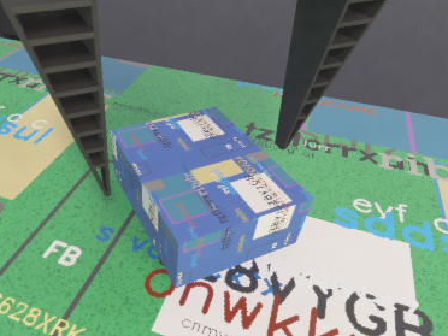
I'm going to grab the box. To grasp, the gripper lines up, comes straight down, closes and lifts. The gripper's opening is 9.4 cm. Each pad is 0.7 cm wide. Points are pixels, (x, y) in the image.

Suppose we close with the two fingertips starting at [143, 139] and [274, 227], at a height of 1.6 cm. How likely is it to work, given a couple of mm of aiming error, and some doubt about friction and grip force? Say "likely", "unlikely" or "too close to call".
unlikely
